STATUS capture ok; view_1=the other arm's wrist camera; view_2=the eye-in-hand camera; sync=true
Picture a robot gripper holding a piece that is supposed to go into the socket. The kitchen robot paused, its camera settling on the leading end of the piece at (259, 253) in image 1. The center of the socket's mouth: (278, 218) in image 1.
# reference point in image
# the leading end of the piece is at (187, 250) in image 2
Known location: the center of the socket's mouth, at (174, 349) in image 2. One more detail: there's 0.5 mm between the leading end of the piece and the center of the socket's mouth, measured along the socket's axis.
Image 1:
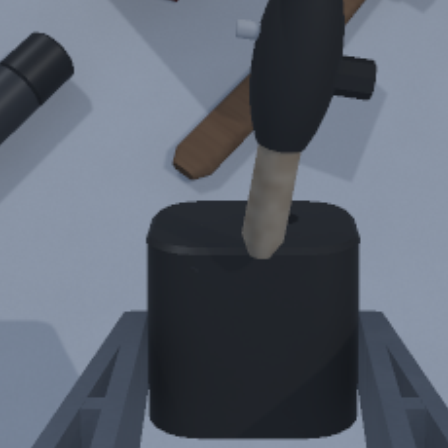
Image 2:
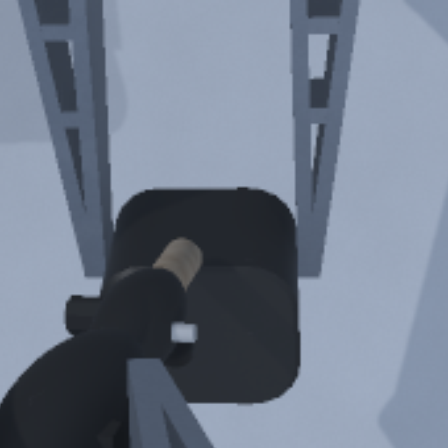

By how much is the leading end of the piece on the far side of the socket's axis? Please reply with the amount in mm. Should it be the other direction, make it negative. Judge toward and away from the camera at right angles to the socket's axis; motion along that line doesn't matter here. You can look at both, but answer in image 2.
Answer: -17
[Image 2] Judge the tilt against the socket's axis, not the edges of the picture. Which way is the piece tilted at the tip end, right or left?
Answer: Right
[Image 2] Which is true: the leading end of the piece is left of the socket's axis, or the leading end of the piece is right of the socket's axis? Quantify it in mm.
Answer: 0 mm
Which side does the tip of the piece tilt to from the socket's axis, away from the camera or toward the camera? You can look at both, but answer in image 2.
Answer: Away
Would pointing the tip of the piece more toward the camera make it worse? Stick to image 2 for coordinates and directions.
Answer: No
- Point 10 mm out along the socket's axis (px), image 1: (278, 148)
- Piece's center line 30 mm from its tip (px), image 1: (302, 26)
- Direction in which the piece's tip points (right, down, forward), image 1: [-0.17, 0.95, 0.27]
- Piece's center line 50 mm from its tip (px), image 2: (80, 408)
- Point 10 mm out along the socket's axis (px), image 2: (169, 389)
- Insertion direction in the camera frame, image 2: [0.15, -0.32, 0.94]
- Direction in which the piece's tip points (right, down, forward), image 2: [0.32, -0.17, 0.93]
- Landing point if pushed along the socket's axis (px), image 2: (187, 249)
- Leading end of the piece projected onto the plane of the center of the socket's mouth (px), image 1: (259, 257)
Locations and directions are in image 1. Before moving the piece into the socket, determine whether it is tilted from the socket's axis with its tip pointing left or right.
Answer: Left
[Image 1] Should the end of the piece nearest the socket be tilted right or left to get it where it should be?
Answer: right
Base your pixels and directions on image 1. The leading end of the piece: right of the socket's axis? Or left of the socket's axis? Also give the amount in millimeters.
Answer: Left, 3 mm
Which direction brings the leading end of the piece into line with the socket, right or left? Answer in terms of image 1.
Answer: Right
